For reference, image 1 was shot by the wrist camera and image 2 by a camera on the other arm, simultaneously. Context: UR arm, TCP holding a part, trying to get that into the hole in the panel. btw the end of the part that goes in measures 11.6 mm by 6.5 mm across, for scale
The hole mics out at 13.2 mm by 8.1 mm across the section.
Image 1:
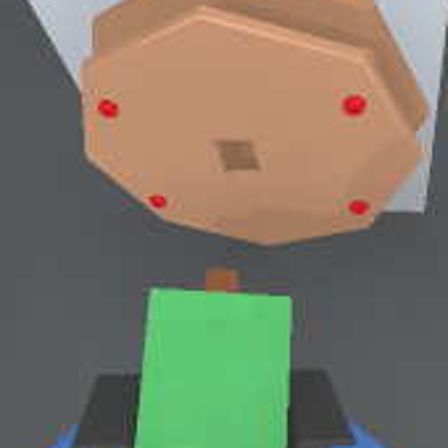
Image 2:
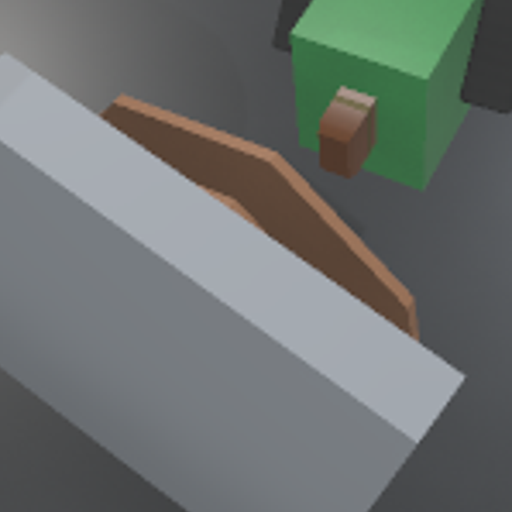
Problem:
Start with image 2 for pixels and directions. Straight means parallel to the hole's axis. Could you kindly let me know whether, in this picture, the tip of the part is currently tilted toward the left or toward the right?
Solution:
The tip is tilted toward the right.
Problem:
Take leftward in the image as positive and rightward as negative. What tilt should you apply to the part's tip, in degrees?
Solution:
7°
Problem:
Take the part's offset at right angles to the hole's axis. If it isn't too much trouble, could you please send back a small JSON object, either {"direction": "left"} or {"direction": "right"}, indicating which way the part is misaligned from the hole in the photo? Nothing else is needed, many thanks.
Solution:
{"direction": "left"}
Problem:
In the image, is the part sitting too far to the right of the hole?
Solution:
No
